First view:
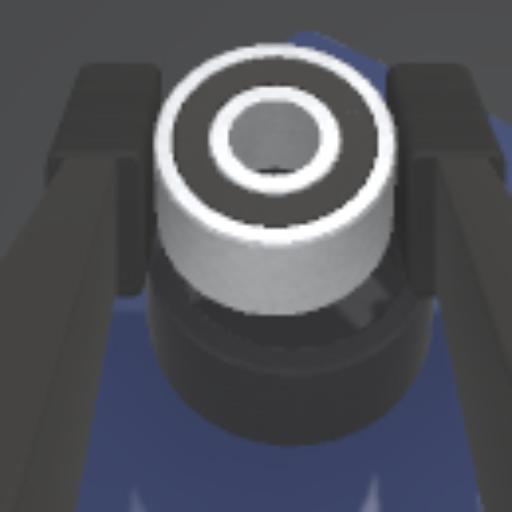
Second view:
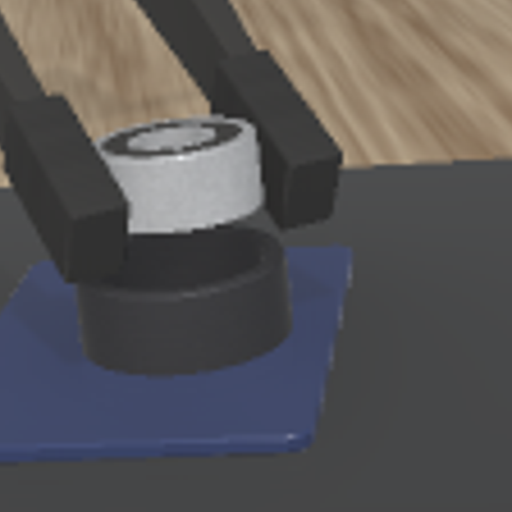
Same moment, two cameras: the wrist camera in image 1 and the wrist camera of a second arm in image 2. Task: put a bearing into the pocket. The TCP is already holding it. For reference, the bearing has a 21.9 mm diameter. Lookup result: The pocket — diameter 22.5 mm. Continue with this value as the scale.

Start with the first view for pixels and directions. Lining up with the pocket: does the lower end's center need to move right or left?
Right
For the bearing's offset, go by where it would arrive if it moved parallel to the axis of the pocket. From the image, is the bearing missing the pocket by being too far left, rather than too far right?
Yes
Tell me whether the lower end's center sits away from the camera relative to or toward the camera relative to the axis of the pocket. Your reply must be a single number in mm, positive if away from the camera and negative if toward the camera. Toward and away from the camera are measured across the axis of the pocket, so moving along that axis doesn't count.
-2
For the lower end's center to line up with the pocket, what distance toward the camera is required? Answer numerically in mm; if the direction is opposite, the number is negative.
-2
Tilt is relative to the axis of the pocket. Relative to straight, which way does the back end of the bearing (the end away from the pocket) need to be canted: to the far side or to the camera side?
Far side
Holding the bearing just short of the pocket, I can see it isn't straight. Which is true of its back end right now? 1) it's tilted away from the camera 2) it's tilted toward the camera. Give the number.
2
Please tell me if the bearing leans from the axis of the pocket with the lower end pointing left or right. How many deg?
0°
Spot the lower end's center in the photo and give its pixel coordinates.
(274, 206)
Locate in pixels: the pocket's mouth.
(290, 235)
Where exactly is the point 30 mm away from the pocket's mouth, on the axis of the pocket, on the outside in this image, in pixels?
(293, 0)
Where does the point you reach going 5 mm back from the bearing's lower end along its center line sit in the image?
(274, 170)
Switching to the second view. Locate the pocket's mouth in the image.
(179, 258)
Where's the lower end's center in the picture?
(180, 208)
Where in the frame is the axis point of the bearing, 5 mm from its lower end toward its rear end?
(175, 171)
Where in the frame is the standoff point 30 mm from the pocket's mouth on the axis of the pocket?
(154, 34)
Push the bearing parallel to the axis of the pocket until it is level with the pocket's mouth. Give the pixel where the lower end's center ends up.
(184, 252)
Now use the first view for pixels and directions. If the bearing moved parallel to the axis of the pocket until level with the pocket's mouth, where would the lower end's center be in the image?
(274, 250)
